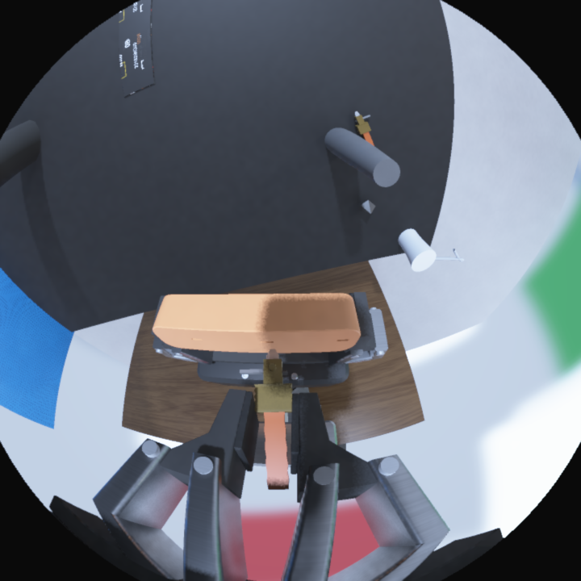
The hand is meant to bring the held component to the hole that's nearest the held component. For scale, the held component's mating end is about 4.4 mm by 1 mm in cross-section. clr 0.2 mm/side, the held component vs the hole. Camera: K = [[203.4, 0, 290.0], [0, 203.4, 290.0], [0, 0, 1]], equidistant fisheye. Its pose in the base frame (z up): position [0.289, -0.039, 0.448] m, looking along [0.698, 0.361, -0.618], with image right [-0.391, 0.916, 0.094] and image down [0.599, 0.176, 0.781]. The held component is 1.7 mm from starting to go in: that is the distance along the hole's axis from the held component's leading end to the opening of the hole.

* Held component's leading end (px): (272, 349)
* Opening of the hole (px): (267, 342)
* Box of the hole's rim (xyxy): [260, 341, 273, 342]
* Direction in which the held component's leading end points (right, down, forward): [-0.06, -0.78, 0.62]
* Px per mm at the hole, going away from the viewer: 1.1
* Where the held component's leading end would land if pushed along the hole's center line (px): (272, 345)

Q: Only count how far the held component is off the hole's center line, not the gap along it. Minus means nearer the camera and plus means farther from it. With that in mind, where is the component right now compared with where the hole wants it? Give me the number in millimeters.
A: +2.6 mm

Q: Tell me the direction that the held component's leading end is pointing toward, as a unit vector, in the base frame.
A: [-0.01, 0.03, -1.00]

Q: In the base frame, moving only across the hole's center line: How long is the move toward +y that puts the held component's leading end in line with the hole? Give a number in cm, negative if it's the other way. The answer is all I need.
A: -0.29

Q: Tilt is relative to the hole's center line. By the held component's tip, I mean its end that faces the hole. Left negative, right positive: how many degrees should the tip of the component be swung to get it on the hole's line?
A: 3°

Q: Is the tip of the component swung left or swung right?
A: It's swung left.

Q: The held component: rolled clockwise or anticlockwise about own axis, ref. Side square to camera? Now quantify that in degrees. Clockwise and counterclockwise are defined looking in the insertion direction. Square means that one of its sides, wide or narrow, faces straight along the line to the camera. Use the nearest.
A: Hard to tell from this view: somewhere between 25° clockwise and 15° anticlockwise. I'd look again from closer, or from another side.

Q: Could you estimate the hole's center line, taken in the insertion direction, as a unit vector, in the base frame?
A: [-0.03, 0.08, -1.00]

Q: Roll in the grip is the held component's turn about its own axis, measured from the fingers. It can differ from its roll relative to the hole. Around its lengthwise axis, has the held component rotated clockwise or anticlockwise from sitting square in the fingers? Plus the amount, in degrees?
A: Hard to tell from this view: somewhere between 36° clockwise and 4° anticlockwise. I'd look again from closer, or from another side.

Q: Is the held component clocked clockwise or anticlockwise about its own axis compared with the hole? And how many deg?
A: Hard to tell from this view: probably between 15° clockwise and 25° anticlockwise. I'd look again from closer, or from another side.
